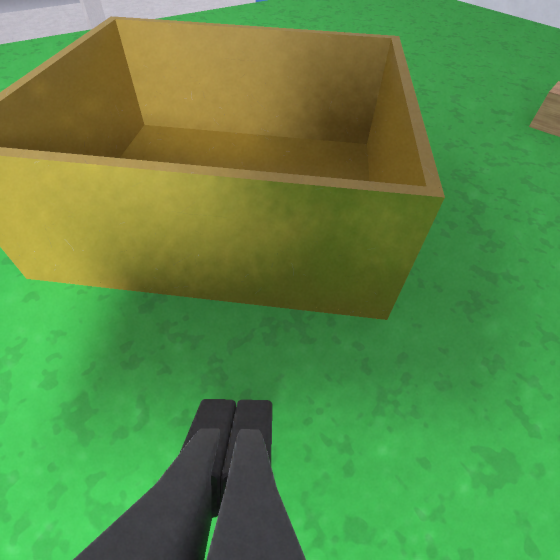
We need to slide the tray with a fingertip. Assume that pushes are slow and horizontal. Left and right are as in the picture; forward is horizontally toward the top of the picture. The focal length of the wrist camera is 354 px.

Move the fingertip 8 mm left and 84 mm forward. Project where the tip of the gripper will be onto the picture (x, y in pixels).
(232, 218)

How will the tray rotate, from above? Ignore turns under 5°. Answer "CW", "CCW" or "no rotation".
no rotation
